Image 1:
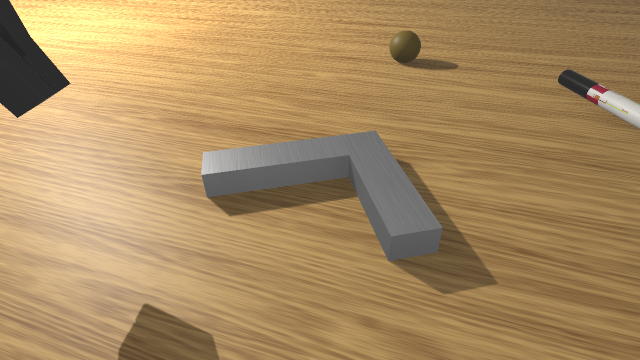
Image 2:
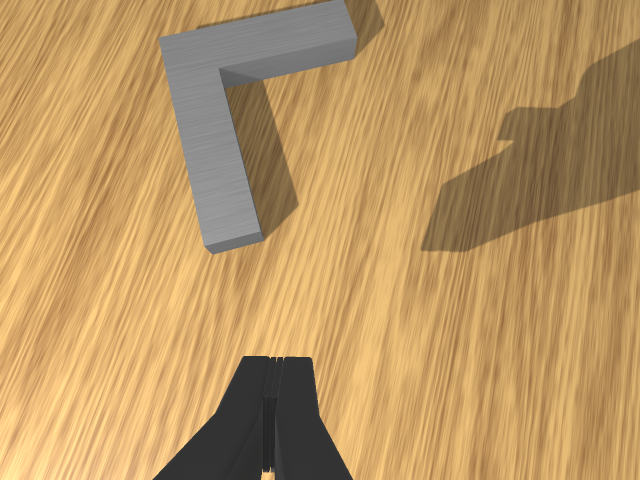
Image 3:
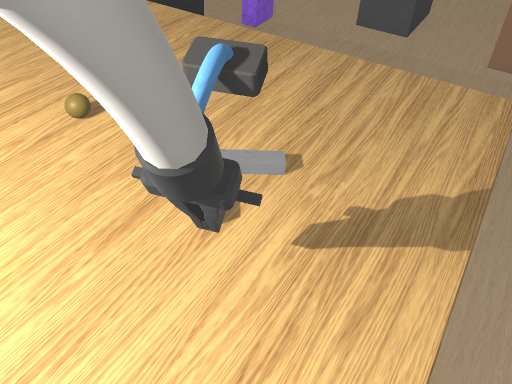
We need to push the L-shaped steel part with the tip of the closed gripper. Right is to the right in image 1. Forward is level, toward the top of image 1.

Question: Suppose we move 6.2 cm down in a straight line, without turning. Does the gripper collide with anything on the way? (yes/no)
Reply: no
